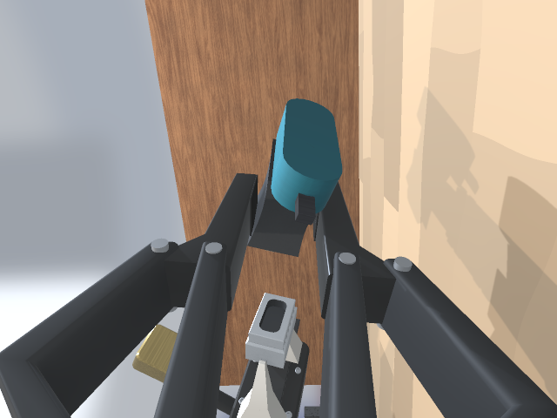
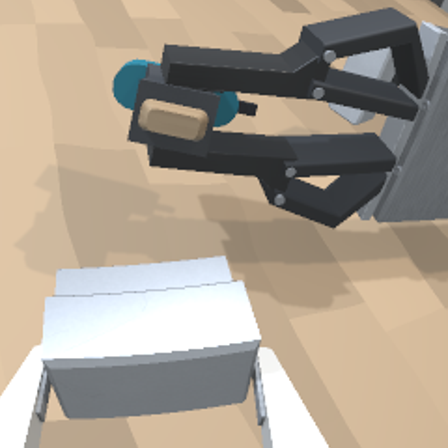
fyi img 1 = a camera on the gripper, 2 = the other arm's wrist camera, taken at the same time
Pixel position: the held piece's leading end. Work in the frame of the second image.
(172, 124)

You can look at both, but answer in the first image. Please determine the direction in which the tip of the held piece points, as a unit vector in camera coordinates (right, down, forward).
[-0.27, 0.70, 0.66]

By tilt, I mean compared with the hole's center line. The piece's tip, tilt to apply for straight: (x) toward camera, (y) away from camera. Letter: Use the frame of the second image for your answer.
y

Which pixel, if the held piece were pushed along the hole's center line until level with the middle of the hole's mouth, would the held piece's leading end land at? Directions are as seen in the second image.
(214, 287)

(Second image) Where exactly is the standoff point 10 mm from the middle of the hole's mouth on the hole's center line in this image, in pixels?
(139, 262)

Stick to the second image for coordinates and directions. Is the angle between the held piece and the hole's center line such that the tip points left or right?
Left

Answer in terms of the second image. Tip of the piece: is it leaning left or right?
Left.

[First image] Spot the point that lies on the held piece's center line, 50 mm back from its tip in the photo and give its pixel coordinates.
(305, 150)

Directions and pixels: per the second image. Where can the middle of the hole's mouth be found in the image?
(143, 295)

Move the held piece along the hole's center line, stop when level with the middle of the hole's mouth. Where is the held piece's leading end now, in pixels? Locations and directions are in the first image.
(266, 335)

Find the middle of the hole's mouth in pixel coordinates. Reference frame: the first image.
(273, 314)

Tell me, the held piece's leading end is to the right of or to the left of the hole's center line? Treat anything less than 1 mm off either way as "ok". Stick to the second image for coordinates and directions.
Right

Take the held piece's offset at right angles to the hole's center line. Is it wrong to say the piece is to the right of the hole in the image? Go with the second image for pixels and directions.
No

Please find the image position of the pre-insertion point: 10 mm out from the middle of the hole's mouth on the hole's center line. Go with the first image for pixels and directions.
(274, 303)

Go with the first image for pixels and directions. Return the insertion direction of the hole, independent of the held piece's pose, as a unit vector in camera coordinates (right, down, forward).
[-0.05, 0.86, 0.51]

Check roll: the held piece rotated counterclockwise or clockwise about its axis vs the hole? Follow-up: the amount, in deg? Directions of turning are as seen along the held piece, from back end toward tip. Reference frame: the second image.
Counterclockwise, 13°

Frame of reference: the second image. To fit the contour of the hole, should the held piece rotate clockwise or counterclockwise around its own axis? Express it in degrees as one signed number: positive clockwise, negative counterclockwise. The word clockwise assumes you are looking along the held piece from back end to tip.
13

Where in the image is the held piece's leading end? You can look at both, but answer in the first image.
(271, 236)
